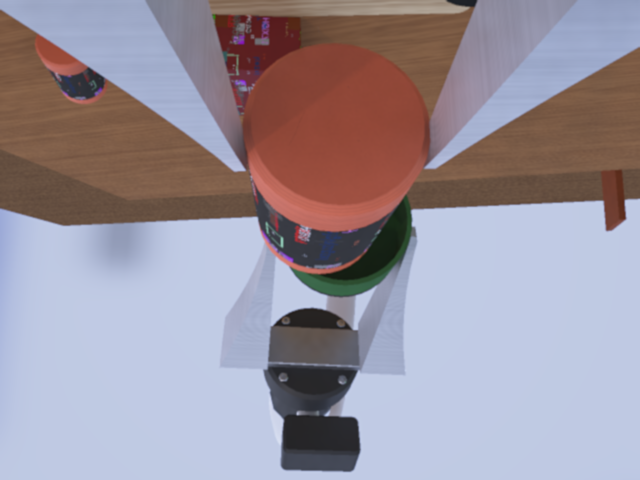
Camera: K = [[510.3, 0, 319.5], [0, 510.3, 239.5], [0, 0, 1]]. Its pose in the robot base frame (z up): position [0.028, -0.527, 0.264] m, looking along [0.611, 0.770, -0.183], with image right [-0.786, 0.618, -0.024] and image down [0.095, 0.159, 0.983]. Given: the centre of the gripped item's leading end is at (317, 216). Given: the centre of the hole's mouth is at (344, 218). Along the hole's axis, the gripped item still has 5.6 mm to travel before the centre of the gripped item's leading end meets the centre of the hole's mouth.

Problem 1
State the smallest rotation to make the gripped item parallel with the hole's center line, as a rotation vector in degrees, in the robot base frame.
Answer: [0, 0, 3]
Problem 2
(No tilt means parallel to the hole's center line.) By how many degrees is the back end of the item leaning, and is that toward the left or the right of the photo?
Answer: 3.4°, toward the right.
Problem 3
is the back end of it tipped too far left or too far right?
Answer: right
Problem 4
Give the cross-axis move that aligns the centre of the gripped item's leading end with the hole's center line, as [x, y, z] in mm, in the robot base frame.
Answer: [-8.0, 6.5, -1.2]
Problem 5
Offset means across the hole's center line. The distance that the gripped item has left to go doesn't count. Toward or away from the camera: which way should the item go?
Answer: Away from the camera
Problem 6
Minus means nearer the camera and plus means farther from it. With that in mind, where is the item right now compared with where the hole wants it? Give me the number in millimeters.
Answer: -2.0 mm
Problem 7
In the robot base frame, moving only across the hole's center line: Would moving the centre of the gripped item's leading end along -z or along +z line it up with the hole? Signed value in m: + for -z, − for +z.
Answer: 0.0012
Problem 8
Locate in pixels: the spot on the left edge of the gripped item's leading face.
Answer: (264, 209)
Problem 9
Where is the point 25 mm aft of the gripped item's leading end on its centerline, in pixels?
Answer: (322, 194)
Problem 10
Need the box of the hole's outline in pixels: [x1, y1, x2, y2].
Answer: [282, 160, 407, 279]
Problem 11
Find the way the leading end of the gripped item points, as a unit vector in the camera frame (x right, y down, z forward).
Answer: [-0.07, 0.24, 0.97]
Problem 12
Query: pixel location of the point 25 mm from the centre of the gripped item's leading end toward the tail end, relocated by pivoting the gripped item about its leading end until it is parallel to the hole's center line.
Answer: (318, 193)
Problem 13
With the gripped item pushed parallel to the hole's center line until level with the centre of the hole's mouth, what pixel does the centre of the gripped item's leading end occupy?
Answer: (317, 220)
